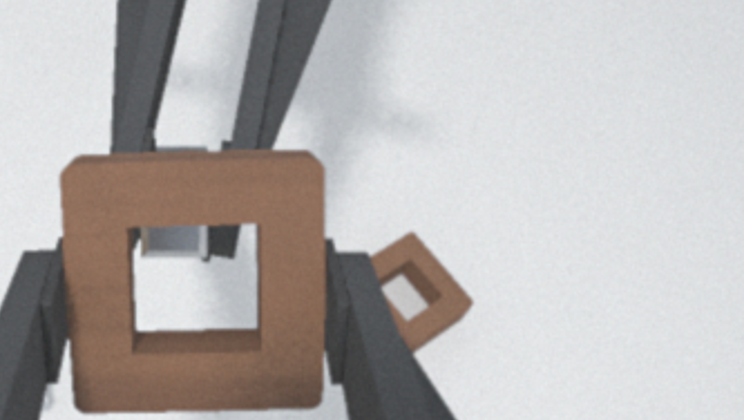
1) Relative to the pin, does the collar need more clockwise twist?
Yes.
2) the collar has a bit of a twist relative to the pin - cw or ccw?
ccw
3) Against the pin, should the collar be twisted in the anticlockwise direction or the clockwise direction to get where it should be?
clockwise
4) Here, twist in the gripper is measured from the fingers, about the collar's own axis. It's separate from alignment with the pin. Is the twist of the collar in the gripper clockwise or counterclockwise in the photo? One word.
counterclockwise
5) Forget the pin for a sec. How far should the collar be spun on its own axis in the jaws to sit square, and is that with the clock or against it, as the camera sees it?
2 degrees with the clock
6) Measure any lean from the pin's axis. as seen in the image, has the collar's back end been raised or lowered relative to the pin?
it's been lowered.
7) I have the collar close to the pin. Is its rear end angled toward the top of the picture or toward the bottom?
Bottom
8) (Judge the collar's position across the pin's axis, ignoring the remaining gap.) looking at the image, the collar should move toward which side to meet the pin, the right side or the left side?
the left side
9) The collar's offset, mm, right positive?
3.5 mm
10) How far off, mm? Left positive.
-3.5 mm
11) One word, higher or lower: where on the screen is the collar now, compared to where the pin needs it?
lower
